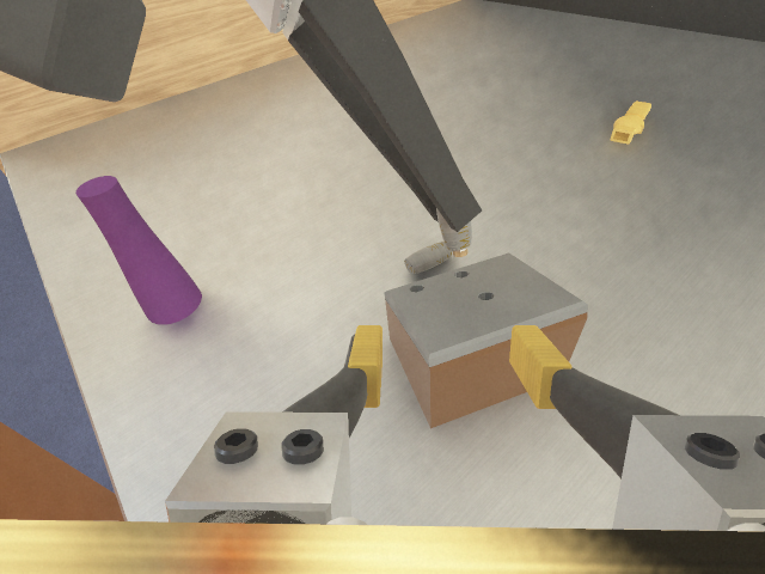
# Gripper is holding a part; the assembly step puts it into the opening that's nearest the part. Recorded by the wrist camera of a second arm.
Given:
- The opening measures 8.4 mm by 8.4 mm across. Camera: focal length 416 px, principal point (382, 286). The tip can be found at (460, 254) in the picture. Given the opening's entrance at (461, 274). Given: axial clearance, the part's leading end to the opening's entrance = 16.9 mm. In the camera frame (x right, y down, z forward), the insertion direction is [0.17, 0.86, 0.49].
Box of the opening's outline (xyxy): [454, 270, 468, 277]
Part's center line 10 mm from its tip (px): (458, 239)
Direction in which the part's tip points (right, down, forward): [0.24, 0.88, 0.41]
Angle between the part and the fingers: 24°
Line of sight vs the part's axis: 68°
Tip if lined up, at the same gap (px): (459, 250)
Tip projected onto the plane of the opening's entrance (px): (463, 279)
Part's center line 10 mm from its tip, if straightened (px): (459, 239)
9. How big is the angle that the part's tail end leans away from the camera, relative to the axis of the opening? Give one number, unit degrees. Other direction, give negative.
4
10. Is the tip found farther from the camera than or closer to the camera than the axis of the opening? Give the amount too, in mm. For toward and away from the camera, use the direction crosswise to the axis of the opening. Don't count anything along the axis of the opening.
6.4 mm closer
